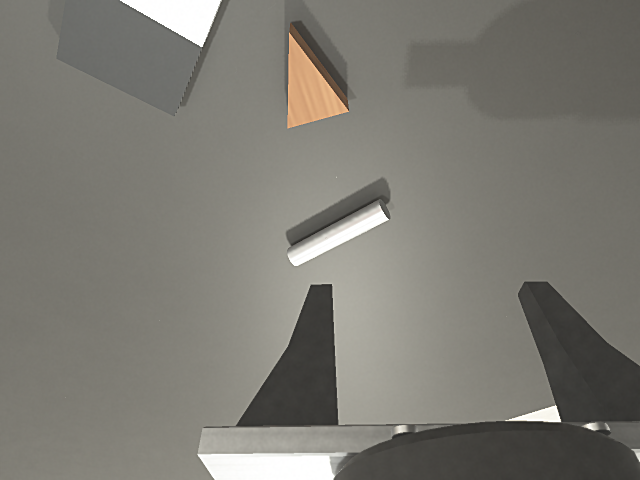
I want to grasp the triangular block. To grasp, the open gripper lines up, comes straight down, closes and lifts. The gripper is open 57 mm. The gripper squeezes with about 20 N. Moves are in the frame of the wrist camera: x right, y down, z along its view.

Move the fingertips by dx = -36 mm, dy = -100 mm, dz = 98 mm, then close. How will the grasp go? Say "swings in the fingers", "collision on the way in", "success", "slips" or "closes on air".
success
